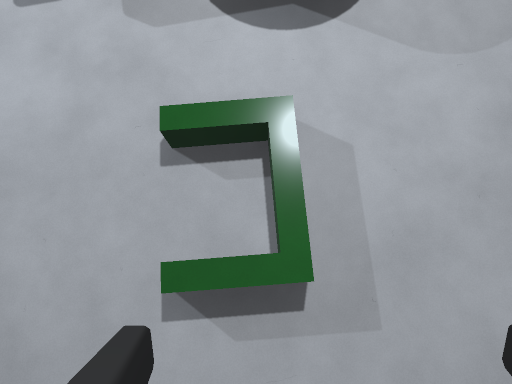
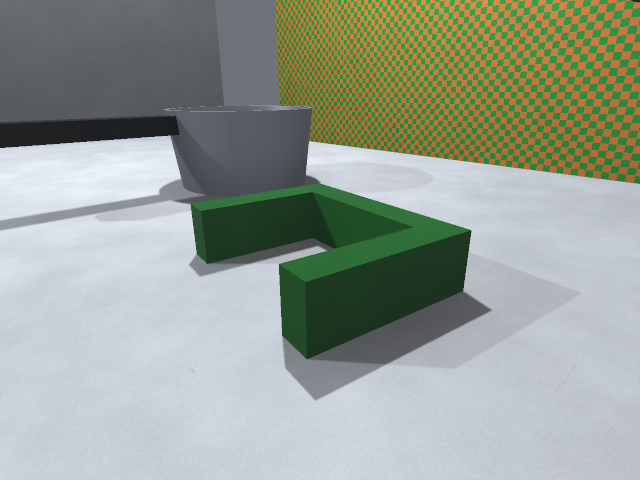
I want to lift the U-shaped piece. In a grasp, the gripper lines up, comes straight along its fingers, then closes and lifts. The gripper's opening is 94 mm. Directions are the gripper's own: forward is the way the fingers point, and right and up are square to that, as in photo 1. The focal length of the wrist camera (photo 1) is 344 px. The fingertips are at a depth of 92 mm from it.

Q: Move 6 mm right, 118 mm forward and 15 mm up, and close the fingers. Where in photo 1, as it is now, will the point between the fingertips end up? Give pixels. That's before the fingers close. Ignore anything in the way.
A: (300, 183)

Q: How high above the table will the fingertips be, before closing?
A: 14 mm

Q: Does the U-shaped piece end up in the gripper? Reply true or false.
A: true
